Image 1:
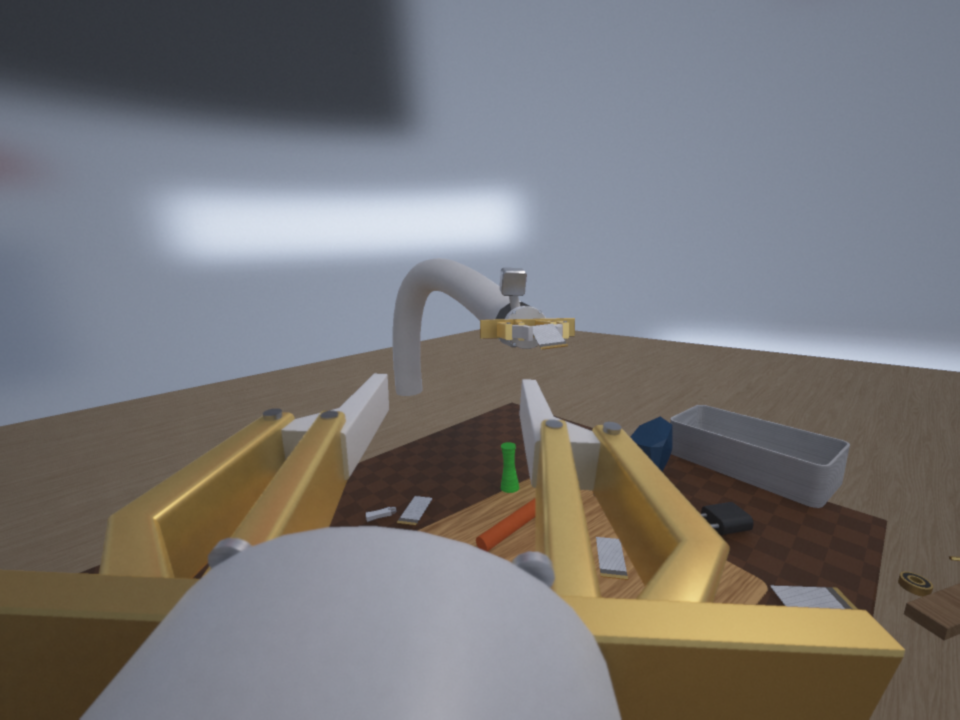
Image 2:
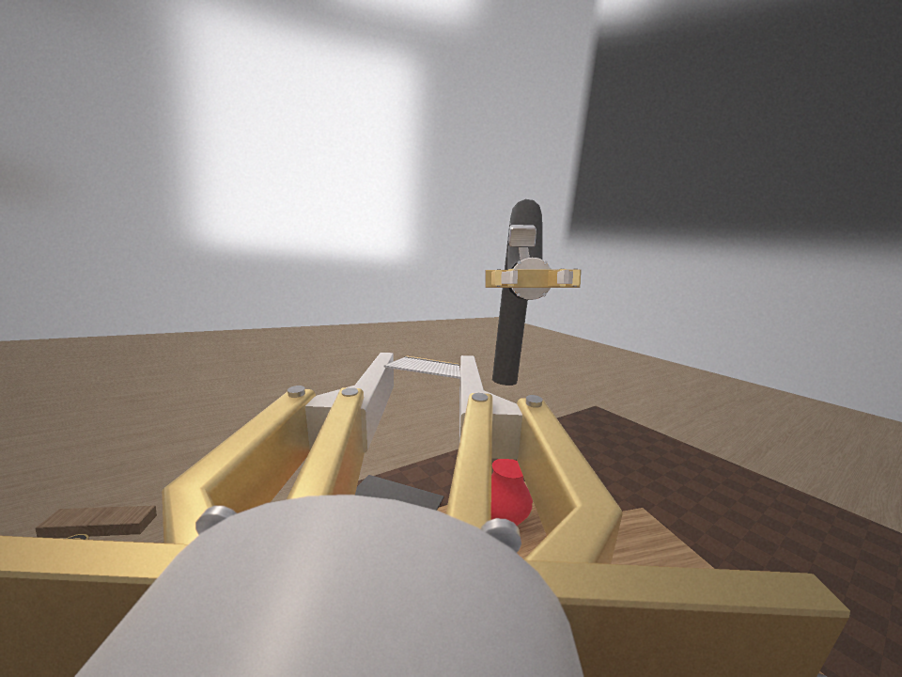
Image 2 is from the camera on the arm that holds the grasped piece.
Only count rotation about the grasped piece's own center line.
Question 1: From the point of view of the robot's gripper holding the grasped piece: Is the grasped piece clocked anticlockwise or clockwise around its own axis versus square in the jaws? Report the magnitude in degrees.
clockwise, 6 degrees

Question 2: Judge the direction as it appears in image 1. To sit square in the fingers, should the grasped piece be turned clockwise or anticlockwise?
clockwise
